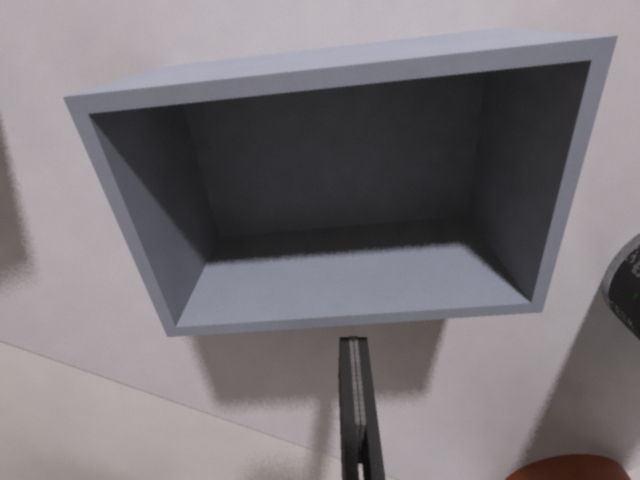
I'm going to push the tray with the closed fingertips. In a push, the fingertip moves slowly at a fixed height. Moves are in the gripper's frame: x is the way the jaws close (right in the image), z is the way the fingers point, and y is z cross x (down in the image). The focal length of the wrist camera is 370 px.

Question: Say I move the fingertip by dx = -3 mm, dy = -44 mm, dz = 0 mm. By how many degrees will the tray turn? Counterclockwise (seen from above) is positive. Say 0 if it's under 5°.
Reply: 0

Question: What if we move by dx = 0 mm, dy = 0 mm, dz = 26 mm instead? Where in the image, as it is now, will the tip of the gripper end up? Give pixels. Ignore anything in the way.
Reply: (348, 307)

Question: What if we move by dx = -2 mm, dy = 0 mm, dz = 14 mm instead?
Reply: (343, 328)
